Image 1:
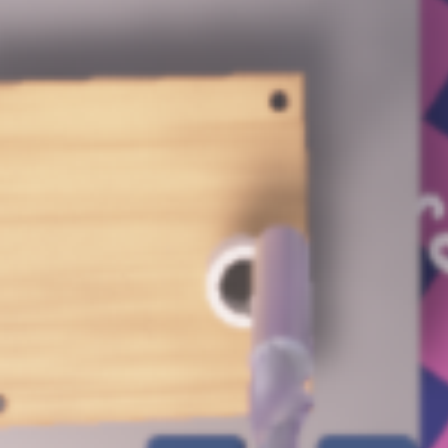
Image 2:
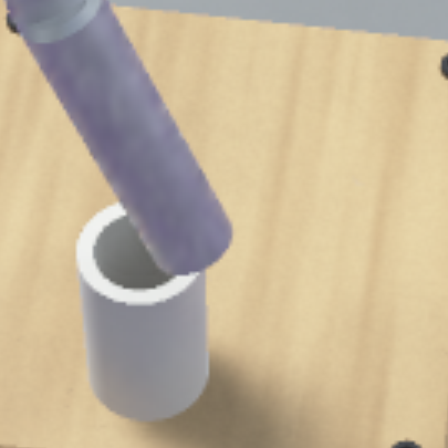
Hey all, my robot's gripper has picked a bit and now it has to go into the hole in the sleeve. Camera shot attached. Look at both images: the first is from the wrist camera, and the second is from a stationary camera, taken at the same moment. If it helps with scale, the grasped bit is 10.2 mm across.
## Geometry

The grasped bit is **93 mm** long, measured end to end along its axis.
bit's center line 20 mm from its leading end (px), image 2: x=131, y=135
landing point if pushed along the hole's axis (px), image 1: x=277, y=244
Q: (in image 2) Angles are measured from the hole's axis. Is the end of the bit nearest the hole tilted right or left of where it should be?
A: right
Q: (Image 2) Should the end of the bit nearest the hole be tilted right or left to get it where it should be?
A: left
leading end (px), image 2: x=196, y=247
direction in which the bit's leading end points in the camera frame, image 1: [0.00, -0.63, 0.78]
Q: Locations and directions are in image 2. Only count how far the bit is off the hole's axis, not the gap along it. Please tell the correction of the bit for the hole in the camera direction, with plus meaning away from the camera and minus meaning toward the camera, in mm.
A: +7.5 mm
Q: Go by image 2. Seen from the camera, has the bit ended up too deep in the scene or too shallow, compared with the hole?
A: Too shallow
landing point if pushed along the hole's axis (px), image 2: x=198, y=298
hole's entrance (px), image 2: x=140, y=251
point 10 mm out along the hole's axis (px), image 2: x=137, y=203
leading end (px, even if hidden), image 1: x=281, y=249
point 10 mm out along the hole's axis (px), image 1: x=250, y=293
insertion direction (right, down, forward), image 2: [-0.03, 0.53, 0.84]
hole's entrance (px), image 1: x=247, y=287
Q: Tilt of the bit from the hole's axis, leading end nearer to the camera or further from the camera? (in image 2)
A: nearer
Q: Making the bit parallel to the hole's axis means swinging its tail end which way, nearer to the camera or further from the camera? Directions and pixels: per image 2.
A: nearer
